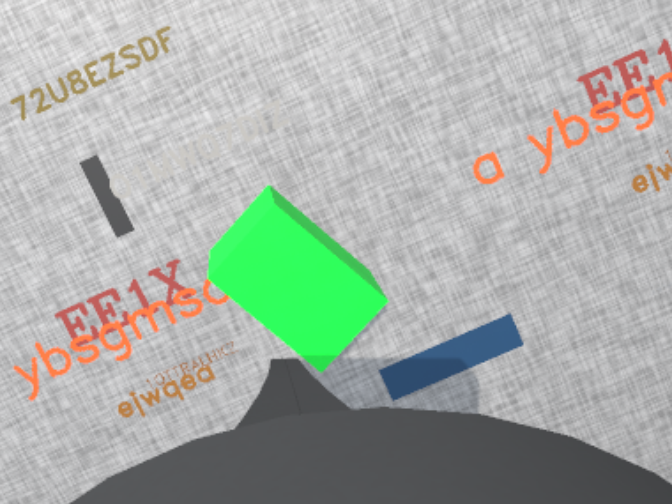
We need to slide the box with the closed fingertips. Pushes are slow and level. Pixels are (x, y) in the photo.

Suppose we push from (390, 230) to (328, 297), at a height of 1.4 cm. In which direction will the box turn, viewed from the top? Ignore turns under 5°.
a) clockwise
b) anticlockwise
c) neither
a
